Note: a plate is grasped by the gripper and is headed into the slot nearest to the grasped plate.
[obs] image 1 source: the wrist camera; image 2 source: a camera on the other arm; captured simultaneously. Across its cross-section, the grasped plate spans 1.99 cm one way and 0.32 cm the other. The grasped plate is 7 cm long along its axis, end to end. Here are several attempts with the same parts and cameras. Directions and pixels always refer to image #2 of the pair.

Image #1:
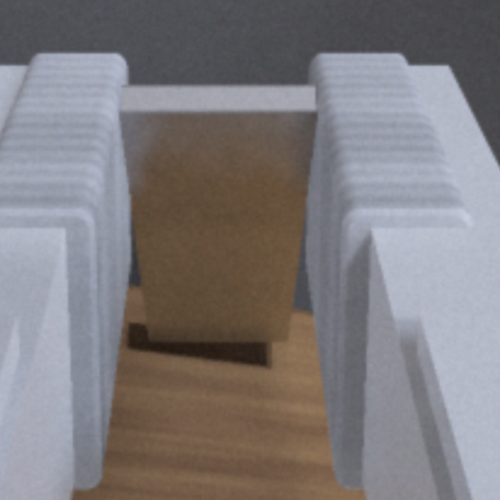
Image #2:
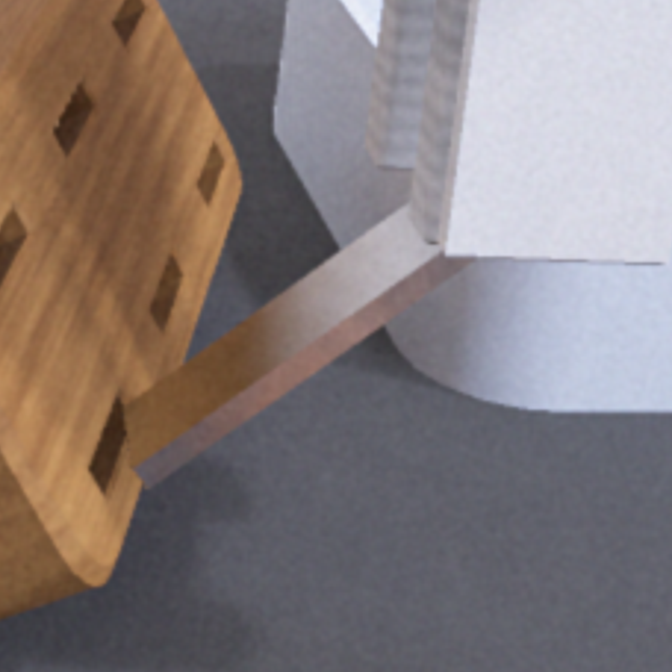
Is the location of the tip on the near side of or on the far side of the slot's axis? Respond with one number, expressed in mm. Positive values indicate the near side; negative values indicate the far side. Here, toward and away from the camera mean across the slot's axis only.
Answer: 1.8

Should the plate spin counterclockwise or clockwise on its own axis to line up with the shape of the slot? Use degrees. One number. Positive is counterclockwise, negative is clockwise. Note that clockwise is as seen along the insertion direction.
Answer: -2

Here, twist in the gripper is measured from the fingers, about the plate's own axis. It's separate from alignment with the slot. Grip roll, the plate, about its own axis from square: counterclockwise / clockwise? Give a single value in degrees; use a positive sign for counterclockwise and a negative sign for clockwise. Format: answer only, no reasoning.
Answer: 0

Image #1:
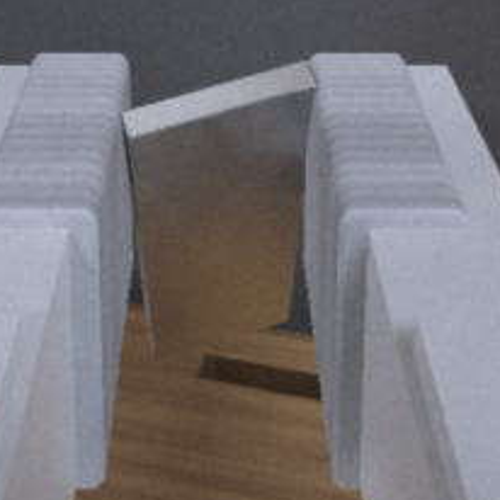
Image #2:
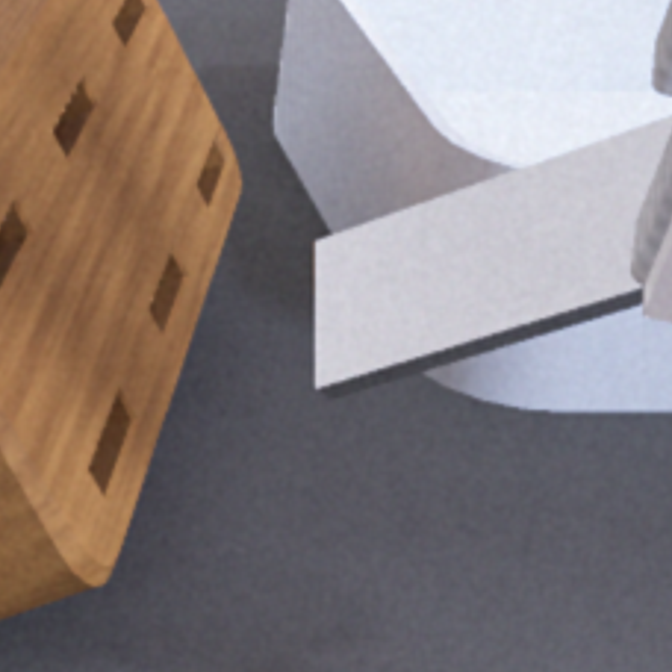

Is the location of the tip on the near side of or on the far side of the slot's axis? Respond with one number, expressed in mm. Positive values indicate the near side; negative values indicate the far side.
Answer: 2.2

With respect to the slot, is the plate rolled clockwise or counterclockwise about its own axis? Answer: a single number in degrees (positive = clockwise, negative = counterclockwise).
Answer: -33

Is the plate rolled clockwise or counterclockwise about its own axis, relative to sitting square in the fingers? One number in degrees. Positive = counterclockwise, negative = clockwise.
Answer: 18

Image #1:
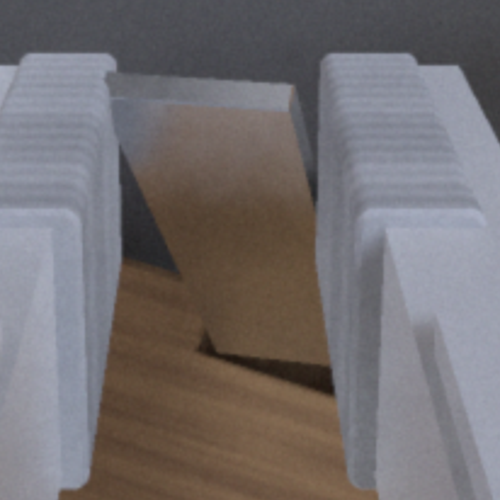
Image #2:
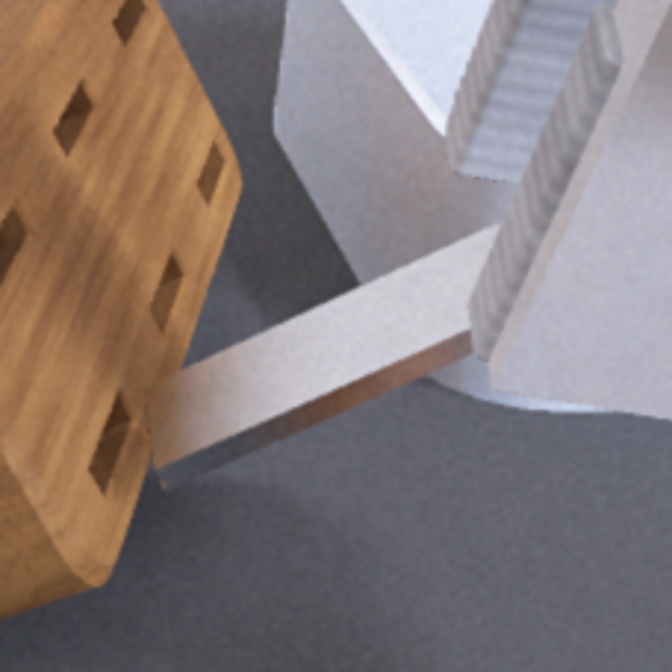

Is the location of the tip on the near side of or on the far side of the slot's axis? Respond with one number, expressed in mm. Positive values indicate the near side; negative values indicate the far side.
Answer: 2.1

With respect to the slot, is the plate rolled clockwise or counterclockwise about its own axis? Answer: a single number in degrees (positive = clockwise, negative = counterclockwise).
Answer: -8

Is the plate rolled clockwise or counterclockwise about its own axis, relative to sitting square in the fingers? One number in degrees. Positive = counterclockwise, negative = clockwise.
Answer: -11
